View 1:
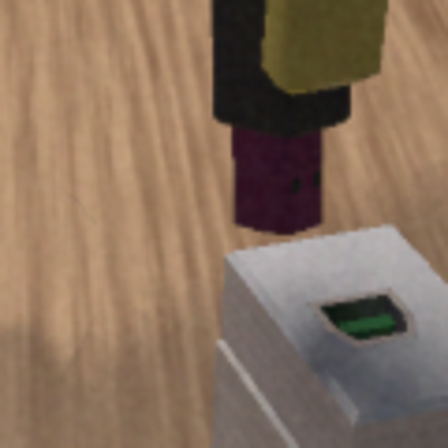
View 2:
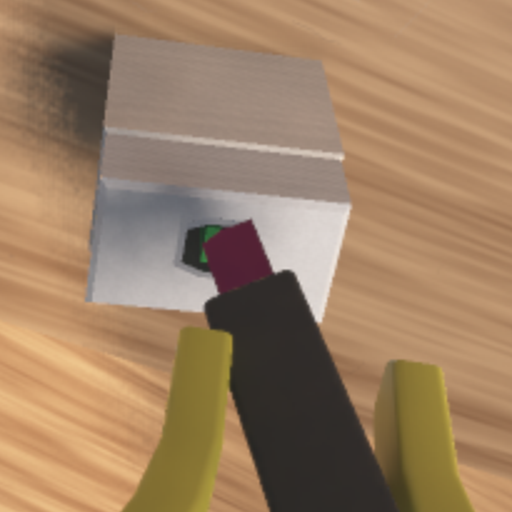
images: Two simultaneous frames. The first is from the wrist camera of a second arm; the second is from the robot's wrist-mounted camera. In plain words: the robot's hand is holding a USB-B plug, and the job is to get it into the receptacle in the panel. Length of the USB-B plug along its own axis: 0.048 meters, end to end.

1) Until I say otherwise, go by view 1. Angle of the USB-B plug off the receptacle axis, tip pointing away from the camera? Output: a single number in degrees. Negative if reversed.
-12.4

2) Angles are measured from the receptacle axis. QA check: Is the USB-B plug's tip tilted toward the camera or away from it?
The tip is tilted 12.4° toward the camera.

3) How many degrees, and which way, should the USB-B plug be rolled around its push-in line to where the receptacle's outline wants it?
24.6° clockwise.

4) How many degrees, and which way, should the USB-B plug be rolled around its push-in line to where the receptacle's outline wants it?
24.6° clockwise.

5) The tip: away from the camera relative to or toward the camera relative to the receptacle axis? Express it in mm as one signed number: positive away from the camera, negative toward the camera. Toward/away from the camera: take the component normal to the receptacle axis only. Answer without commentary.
-4.2
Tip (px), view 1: (281, 224)
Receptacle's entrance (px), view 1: (367, 318)
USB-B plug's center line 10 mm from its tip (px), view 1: (281, 139)
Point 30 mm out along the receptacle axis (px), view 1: (386, 90)
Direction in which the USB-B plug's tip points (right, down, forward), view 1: [0.06, 0.97, 0.25]
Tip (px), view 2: (232, 248)
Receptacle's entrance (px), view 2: (211, 248)
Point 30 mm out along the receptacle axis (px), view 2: (216, 394)
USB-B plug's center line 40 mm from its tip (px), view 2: (327, 497)
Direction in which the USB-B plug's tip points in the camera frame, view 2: [-0.29, -0.53, 0.80]
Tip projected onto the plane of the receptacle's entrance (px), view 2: (228, 187)
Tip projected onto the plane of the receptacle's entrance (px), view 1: (275, 330)
